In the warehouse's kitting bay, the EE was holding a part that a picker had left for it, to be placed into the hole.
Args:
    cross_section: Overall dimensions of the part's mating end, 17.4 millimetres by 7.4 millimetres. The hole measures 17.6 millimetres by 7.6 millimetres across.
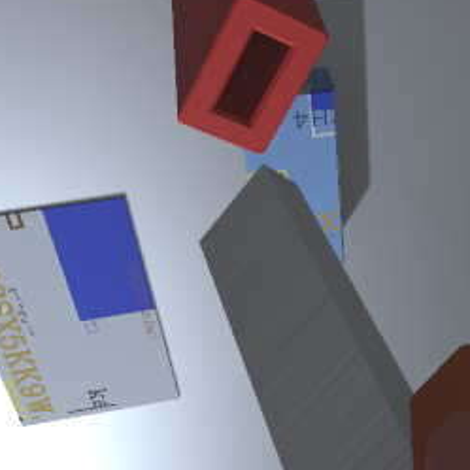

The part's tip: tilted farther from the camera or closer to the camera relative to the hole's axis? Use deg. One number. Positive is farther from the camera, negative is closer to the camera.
-1

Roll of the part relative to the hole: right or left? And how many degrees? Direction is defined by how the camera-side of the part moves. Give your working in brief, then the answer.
Across its tip, its midline runs from (216, 250) to (280, 173)
Matched to the hole, that would run from (225, 254) to (270, 169)
So it's rolled about 12° right
So: Right, 12°

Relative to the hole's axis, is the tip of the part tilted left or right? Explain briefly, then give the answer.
Tip at (247, 212)
50 mm back along its center line: (345, 425)
If it were straight, that would be at (281, 435)
The difference has a component of 65.0 px right
At about 8.04 px/mm, that's 65.0 / 8.04 = 8.1 mm
Its back end leans asin(8.1 / 50) = 9° that way, so its tip points left
So: Left

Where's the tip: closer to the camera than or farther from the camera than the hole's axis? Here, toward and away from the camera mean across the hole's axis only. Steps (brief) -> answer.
Tip at (247, 212), hole at (252, 79)
Gap along the axis ≈ 33.4 mm
Pushed straight in, it lands at (233, 118)
Its miss has a component of 35.6 px farther from the camera
Scale that way ≈ 4.73 px/mm
Offset = 35.6 / 4.73 = 7.5 mm
So: Farther

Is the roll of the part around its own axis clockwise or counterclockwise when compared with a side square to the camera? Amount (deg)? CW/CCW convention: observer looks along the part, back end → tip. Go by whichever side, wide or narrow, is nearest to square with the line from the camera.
Counterclockwise, 31°

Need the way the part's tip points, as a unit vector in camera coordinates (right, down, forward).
[-0.35, -0.58, 0.73]
